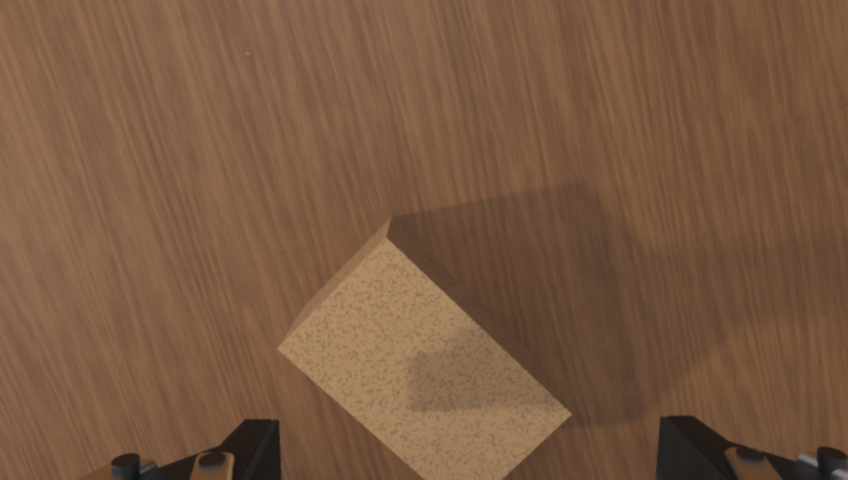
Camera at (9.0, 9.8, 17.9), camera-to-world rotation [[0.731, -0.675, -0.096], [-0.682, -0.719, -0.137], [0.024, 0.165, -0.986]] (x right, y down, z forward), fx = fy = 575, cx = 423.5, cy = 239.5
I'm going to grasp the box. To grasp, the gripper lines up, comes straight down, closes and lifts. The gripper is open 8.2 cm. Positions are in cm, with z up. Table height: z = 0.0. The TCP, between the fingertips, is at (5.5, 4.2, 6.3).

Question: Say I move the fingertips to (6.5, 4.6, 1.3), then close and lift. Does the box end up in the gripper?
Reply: No
